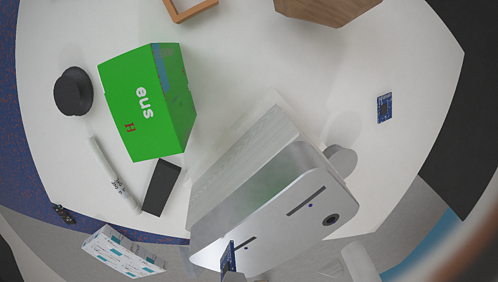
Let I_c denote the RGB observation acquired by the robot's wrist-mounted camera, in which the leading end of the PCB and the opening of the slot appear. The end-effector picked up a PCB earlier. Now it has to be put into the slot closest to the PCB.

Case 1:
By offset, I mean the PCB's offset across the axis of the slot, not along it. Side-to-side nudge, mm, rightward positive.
7.8 mm
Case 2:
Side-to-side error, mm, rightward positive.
-7.8 mm
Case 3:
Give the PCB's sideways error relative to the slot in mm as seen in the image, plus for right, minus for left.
-7.8 mm
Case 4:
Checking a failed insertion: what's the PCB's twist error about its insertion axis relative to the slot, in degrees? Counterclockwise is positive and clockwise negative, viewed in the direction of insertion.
26°
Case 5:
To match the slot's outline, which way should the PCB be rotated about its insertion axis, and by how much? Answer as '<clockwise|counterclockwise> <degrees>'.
clockwise 26
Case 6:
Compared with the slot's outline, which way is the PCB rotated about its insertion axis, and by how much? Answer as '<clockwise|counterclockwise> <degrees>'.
counterclockwise 26
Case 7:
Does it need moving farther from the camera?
Yes.
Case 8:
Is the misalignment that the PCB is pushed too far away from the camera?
No
